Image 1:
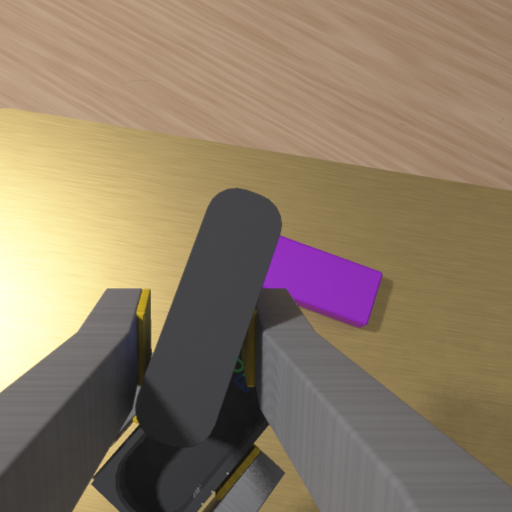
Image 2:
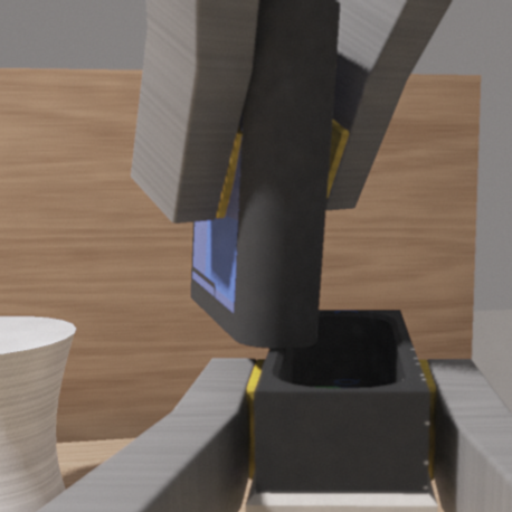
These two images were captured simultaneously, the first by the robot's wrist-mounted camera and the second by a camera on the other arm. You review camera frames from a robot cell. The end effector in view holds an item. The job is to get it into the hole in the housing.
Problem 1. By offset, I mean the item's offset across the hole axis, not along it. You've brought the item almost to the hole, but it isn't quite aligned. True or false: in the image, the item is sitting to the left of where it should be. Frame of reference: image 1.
True

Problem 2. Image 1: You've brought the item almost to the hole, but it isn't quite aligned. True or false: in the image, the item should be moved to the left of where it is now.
False

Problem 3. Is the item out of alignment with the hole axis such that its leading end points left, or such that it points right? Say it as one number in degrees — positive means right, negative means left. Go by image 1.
-3

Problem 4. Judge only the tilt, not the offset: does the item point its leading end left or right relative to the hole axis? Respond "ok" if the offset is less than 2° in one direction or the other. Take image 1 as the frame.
Left

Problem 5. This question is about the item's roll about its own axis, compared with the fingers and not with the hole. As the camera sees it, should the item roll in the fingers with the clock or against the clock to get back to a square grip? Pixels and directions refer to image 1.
against the clock

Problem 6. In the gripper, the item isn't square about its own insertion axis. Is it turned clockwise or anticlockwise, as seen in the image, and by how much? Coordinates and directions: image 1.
clockwise, 20°

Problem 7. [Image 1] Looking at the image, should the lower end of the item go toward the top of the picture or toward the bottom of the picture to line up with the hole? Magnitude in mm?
Down, 26.5 mm

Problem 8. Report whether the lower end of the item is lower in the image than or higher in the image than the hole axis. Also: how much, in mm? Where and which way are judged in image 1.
Higher, 26.5 mm

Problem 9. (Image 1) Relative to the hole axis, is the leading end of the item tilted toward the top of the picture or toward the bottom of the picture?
Up

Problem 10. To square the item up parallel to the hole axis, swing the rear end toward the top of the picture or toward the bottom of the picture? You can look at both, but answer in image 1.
Up

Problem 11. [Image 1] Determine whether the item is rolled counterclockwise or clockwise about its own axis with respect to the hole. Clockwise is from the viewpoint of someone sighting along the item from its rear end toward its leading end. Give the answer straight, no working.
Counterclockwise

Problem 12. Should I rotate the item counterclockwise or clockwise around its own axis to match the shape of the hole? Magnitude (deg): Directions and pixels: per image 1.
Clockwise, 22°
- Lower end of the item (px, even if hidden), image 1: x=192, y=332
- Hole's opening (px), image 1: x=204, y=427
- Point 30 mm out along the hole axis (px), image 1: x=207, y=430
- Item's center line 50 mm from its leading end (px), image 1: x=206, y=317
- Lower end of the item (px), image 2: x=247, y=316
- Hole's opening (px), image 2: x=341, y=342
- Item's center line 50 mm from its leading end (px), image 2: x=260, y=72
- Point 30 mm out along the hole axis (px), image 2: x=342, y=183
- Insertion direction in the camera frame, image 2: [0.00, 0.98, 0.20]
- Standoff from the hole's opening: 1.3 mm
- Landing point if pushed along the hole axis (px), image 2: x=247, y=322
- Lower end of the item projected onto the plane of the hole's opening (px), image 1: x=192, y=333

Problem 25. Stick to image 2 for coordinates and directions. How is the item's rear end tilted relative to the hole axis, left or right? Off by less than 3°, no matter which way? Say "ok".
Right

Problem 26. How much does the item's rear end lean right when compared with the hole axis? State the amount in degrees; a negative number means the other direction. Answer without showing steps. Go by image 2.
4

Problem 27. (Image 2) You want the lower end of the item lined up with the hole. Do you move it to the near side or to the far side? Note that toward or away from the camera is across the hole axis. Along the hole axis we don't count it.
Near side

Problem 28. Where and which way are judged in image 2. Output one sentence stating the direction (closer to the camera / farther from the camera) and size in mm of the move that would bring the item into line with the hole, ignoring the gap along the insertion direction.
Move it 18.8 mm closer to the camera.
